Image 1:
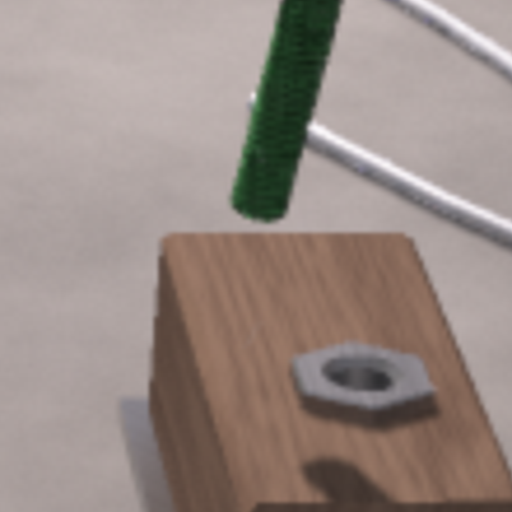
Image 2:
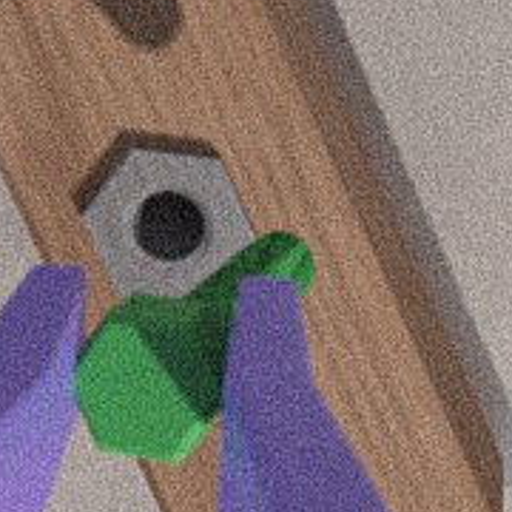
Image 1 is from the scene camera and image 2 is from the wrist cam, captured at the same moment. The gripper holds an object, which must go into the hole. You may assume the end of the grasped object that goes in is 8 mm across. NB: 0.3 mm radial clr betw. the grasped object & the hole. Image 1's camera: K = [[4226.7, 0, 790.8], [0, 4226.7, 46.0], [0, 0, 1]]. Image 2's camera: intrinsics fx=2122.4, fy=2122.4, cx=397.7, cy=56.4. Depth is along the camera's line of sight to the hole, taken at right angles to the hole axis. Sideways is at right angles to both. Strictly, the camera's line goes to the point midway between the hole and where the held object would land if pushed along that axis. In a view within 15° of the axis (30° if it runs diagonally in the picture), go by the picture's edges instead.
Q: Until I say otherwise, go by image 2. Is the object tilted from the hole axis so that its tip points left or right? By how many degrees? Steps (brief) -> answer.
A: Tip at [281, 265]
30 mm back along its center line: [194, 342]
If it were straight, that would be at [249, 363]
The difference has a component of 58.2 px left
At about 10.9 px/mm, that's 58.2 / 10.9 = 5.3 mm
Its back end leans asin(5.3 / 30) = 10° that way, so its tip points right
Final answer: Right, 10 deg
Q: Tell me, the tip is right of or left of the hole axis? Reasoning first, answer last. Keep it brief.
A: Tip at [281, 265], hole at [167, 229]
Gap along the axis ≈ 22.5 mm
Pushed straight in, it lands at [300, 207]
Its miss has a component of 113.5 px right
Scale that way ≈ 8.62 px/mm
Offset = 113.5 / 8.62 = 13.2 mm
Final answer: Right
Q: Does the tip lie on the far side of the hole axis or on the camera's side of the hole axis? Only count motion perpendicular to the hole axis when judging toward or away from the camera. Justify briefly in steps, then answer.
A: Image 2: tip at [281, 265], hole at [167, 229]
Image 1: tip at [257, 207], hole at [363, 373]
Let g be the gap along the axis, d the offset away from image 2's camera, and s the offset to the right in image 2
s ≈ 13.2 mm
In image 2 it looks -2.2 mm out along the axis: 0.32 g + 0.95 d - 0.08 s = -2.2
In image 1 it looks 20.4 mm out along the axis: 0.9 g + 0.35 d + 0.25 s = 20.4
Solving: g = 22.4 mm, d = -8.8 mm
Final answer: Camera's side
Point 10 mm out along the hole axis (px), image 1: [369, 305]
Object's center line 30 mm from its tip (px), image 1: [309, 10]
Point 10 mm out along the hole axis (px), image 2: [153, 254]
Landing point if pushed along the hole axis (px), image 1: [245, 361]
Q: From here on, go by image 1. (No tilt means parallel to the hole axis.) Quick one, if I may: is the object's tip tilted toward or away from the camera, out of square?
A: Away
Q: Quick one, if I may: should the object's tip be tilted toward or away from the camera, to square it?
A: Toward
